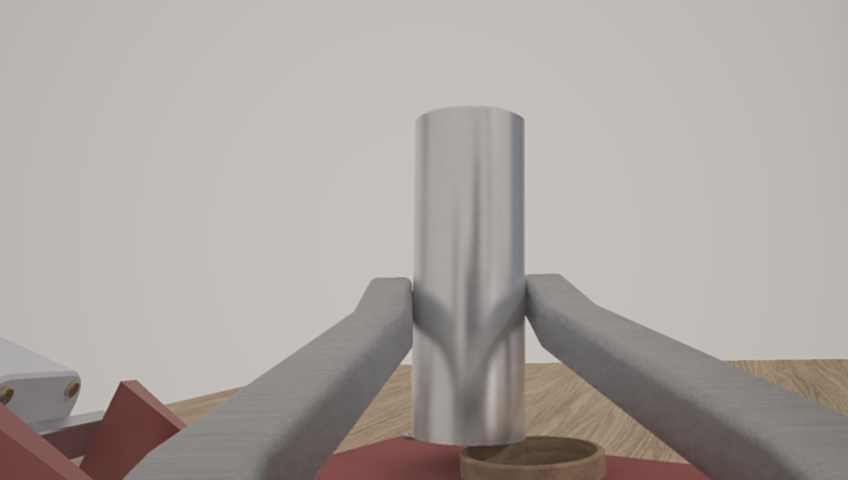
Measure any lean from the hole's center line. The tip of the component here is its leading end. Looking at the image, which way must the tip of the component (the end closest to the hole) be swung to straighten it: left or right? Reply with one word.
right

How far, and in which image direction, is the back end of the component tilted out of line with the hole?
4° to the right

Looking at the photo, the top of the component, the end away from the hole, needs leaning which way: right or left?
left

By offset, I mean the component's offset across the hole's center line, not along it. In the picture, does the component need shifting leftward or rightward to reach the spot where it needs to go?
It needs shifting rightward.

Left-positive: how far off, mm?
13 mm

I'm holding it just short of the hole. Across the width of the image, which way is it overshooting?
To the left.

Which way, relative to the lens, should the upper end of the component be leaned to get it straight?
Toward the lens

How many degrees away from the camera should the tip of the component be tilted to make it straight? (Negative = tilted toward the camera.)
2°

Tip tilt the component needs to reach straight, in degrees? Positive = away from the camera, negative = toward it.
+2°

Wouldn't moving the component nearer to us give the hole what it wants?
Yes

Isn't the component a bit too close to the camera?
No

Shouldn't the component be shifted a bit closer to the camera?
Yes
